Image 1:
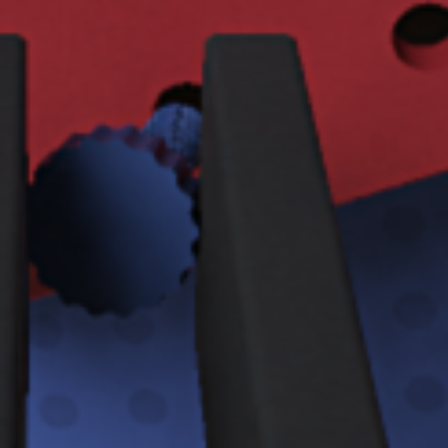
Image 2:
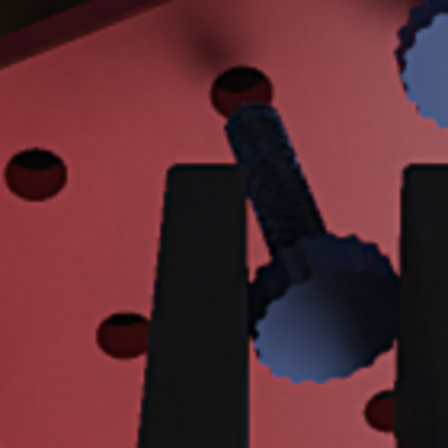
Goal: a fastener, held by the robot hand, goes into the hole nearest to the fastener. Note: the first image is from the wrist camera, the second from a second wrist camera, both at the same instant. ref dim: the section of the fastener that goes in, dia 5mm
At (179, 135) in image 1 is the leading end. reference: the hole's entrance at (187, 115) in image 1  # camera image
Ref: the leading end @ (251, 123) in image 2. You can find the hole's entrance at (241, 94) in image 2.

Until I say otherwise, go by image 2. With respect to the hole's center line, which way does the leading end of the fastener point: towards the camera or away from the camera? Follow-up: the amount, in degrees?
towards, 10°
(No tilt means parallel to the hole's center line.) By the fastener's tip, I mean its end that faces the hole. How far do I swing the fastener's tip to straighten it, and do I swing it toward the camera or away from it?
10°, away from the camera
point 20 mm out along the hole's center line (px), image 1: (176, 232)
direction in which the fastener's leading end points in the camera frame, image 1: [0.25, -0.17, 0.95]
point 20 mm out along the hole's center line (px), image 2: (264, 224)
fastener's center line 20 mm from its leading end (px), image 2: (316, 288)
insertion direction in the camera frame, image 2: [-0.10, -0.50, 0.86]
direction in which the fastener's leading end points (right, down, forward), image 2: [-0.25, -0.61, 0.75]
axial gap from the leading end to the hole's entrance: 4.4 mm
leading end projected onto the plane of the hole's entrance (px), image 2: (247, 96)
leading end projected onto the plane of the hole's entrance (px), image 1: (181, 111)
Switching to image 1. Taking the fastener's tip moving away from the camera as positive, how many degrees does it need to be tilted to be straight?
-8°
